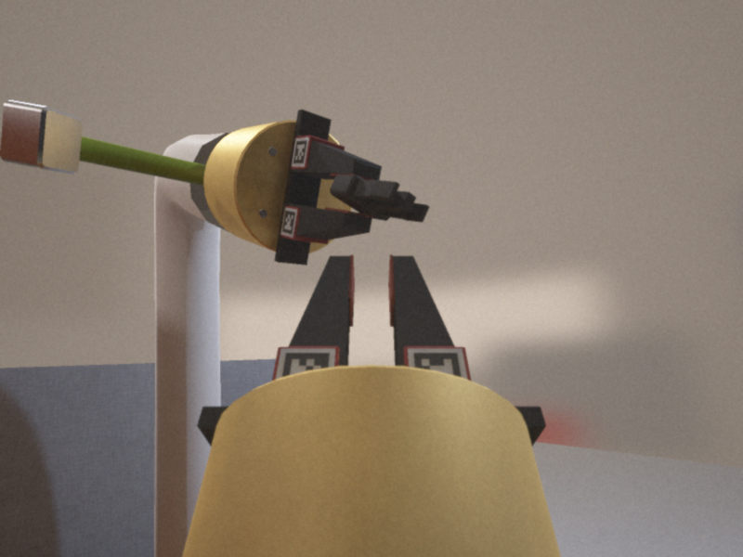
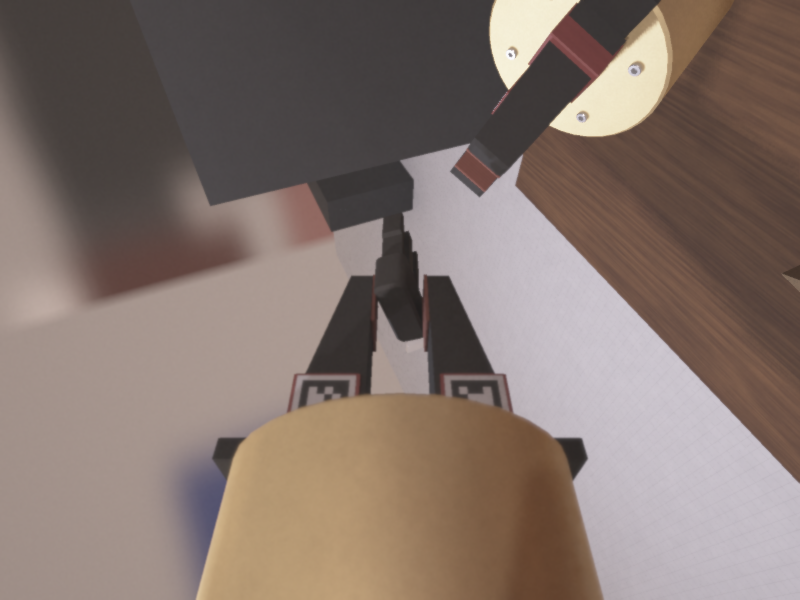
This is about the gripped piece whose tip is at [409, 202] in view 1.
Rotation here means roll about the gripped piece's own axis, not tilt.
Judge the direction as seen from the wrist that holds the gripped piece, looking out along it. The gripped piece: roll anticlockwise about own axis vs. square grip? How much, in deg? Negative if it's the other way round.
17
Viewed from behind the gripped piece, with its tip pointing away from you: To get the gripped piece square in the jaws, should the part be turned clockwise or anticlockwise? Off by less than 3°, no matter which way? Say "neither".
Clockwise
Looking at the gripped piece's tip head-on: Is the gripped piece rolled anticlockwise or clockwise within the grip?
Clockwise
